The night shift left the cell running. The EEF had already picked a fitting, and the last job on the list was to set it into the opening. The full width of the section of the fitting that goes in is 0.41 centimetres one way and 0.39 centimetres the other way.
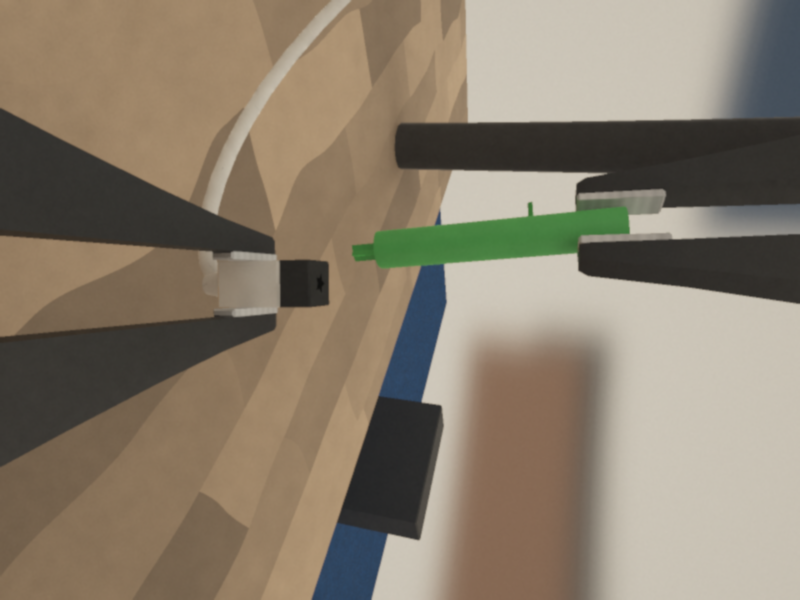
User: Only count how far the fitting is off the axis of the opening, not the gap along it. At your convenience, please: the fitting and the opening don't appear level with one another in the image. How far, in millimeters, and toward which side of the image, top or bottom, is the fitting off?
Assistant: Toward the top, 7 mm

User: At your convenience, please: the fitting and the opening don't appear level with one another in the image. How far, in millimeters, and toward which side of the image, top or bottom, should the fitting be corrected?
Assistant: Toward the bottom, 7 mm

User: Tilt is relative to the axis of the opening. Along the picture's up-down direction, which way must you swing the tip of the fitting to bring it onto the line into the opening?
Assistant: Upward

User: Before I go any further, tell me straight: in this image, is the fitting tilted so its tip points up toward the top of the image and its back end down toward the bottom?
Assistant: No

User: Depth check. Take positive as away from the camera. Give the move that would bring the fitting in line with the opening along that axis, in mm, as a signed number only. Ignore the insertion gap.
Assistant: -3

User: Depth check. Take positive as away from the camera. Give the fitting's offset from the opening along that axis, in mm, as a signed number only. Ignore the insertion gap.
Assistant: +3

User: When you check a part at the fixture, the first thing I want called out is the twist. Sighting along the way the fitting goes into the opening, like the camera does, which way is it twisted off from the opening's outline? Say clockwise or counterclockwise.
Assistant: clockwise

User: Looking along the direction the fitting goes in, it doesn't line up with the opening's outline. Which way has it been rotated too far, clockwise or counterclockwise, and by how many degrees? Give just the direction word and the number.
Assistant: clockwise 12
